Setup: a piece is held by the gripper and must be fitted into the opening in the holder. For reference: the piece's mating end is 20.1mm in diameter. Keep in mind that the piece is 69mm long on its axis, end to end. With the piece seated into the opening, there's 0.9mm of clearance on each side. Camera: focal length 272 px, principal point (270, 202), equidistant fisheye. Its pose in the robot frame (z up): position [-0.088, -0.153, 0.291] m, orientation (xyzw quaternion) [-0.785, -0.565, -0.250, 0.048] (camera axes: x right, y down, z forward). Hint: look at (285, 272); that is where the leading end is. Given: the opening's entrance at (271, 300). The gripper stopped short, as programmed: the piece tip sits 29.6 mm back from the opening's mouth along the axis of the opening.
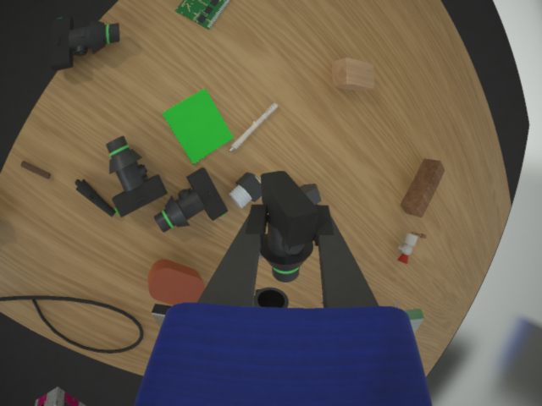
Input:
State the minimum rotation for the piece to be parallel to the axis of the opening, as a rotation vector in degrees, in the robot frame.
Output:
[-1, 4, -6]
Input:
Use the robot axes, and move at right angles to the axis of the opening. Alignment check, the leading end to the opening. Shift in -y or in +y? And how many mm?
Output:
8 mm -y
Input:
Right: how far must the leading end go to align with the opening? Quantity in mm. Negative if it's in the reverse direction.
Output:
-7
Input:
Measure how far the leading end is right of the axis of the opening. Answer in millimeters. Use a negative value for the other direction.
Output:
7
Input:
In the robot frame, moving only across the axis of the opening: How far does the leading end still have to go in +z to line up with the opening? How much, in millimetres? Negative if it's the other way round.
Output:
0
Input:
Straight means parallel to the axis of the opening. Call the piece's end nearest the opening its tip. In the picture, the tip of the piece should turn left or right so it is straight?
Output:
left
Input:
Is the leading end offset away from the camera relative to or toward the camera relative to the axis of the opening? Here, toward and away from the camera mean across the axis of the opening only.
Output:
away
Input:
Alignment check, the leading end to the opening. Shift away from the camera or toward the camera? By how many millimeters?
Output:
5 mm toward
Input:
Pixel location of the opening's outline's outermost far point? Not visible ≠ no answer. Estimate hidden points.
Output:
(273, 290)
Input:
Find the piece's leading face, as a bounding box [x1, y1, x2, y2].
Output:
[272, 263, 298, 282]
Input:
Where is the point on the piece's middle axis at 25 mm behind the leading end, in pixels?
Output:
(285, 247)
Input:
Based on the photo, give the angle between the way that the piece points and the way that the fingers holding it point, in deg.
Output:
90.0
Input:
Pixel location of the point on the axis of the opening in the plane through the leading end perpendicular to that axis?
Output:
(275, 276)
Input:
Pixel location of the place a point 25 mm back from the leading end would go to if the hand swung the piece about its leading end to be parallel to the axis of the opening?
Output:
(290, 247)
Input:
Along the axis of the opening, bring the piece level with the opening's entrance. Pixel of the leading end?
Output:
(280, 296)
